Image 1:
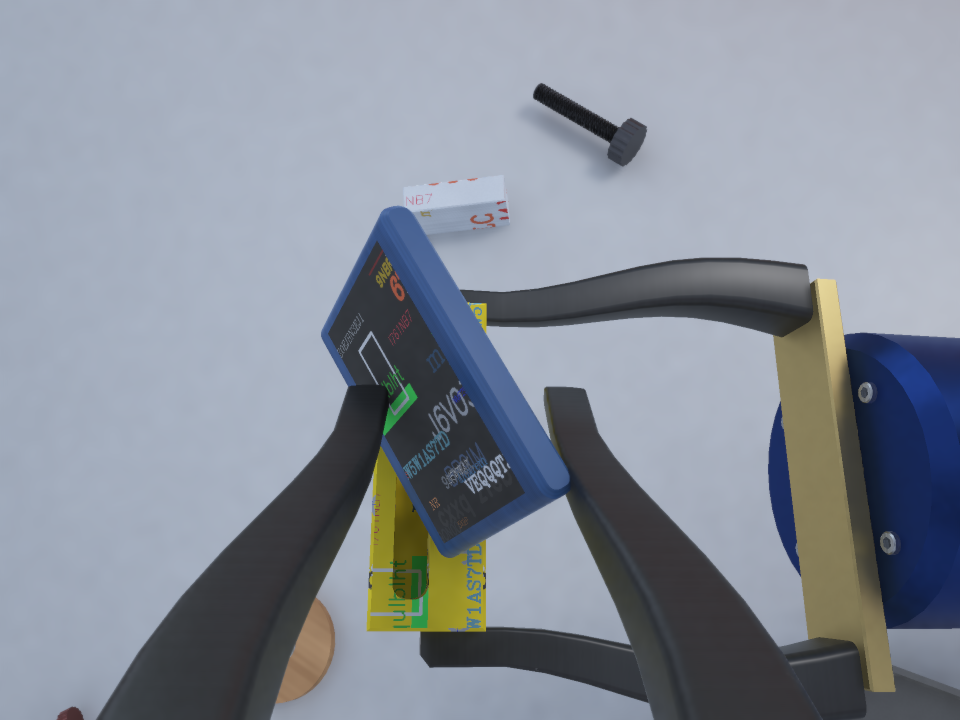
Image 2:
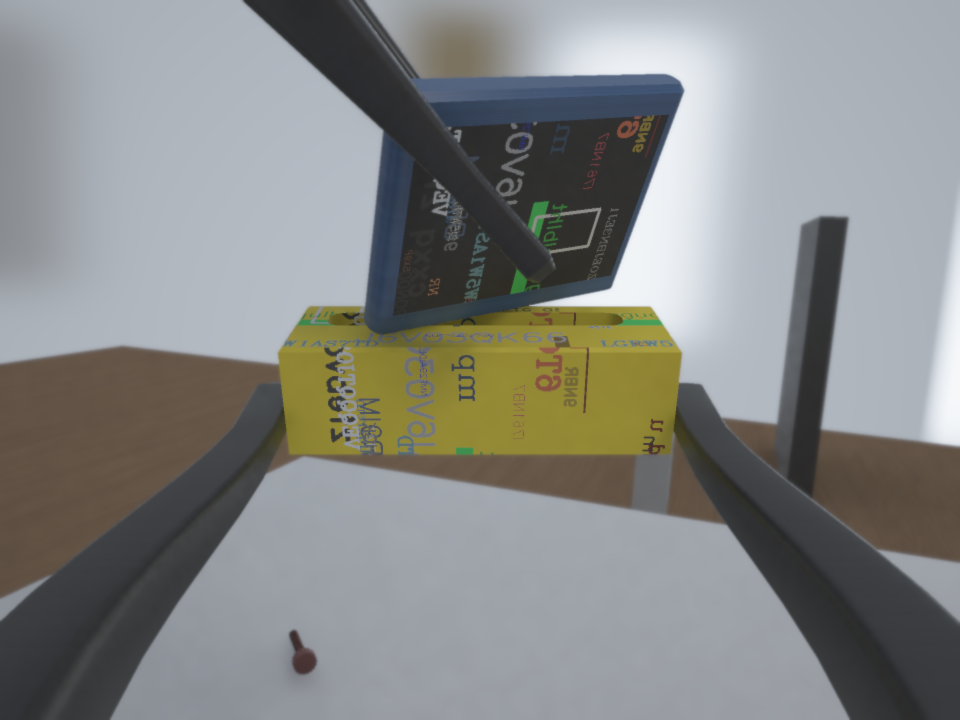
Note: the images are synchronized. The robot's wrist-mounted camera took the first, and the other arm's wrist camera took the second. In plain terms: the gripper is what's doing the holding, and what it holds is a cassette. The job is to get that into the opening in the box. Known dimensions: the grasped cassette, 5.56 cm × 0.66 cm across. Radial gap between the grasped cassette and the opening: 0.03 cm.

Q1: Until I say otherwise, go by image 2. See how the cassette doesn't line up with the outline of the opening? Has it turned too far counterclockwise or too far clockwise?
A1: counterclockwise
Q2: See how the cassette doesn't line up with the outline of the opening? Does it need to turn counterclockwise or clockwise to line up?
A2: clockwise
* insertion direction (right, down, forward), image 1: [-0.11, 0.28, 0.95]
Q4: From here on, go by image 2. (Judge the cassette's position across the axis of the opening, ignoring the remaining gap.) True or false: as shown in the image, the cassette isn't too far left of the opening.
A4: True
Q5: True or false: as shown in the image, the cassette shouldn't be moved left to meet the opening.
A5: False
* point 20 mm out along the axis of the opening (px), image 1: x=416, y=441
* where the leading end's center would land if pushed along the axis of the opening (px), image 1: x=390, y=438
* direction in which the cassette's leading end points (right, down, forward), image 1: [-0.41, 0.43, 0.81]
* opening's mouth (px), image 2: x=475, y=318
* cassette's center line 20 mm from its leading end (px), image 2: x=518, y=216
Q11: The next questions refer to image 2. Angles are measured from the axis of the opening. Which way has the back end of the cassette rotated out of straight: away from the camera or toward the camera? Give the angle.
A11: Toward the camera, 18°
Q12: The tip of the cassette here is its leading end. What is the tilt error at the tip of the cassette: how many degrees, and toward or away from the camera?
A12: 18° away from the camera
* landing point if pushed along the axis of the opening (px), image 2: x=496, y=310
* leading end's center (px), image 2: x=496, y=304
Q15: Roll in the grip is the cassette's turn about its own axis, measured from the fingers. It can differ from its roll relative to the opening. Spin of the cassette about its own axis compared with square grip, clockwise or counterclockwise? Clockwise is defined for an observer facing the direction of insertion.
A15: counterclockwise
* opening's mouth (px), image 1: x=414, y=458
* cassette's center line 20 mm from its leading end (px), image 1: x=423, y=400
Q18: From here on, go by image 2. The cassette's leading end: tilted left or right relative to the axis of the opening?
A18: left
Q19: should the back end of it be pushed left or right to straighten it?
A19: left
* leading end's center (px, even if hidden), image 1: x=390, y=437
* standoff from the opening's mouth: 0.0012 m
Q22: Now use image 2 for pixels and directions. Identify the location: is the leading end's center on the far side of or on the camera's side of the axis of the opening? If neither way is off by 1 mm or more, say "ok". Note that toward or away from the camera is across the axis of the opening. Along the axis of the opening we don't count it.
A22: far side
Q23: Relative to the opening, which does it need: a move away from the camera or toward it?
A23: toward
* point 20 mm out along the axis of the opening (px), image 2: x=475, y=214
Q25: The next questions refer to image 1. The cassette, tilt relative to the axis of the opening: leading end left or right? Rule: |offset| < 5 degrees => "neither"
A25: left
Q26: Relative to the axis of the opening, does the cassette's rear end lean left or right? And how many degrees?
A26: 18 degrees right
